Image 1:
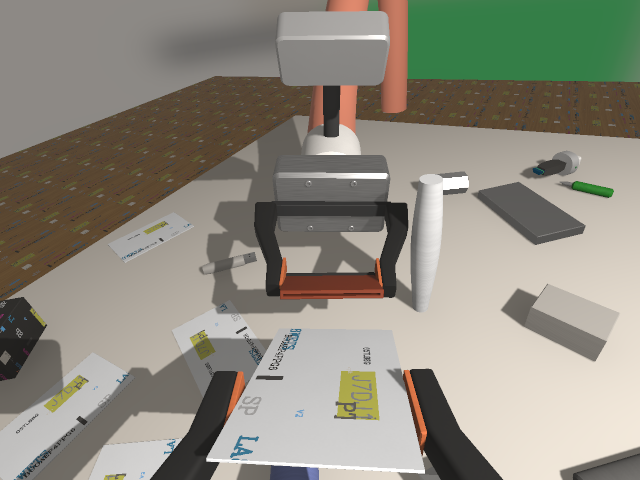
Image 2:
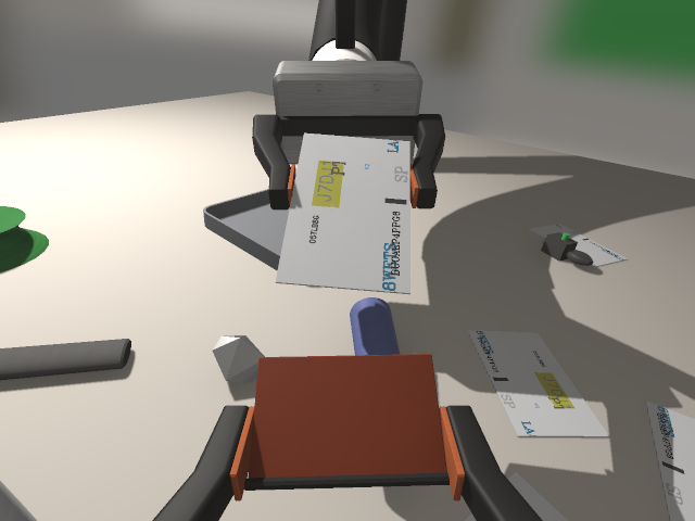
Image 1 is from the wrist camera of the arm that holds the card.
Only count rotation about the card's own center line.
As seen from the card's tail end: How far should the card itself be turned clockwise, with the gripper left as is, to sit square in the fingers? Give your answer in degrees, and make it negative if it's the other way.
1
